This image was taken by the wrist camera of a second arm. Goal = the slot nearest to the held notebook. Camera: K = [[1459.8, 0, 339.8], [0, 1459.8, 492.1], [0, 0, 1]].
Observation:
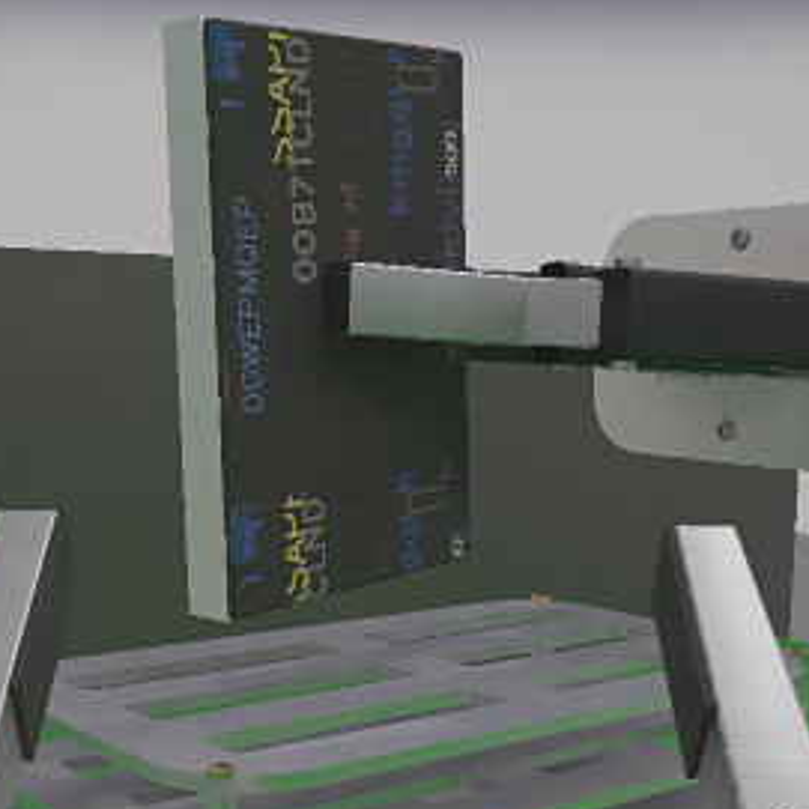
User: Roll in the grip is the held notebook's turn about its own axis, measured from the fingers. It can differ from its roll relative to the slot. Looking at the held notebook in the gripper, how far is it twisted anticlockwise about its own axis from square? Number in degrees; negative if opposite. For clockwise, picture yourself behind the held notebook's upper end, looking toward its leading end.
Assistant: 13.6
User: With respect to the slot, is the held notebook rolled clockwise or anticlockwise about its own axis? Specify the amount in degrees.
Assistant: anticlockwise, 8.6 deg
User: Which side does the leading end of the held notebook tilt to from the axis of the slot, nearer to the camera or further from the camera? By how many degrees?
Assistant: further, 2.7 deg
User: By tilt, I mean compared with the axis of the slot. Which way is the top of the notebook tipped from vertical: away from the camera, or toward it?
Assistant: toward
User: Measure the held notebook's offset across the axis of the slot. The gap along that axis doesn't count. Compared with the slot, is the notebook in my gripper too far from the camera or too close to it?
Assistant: It's too close to the camera.
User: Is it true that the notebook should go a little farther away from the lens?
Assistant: Yes
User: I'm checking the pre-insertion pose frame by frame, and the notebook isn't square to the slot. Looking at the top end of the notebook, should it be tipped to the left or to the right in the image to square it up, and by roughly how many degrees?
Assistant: To the right, about 3.0°
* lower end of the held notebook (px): (340,583)
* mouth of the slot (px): (361,718)
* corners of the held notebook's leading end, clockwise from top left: (190,613), (430,551), (469,557), (230,621)
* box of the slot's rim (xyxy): [195, 688, 510, 754]
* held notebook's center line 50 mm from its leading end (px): (331,281)
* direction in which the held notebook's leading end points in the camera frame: [0.03, 0.99, 0.16]
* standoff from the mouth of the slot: 24.0 mm
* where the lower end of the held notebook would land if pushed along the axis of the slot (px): (336,723)
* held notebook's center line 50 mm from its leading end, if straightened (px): (347,281)
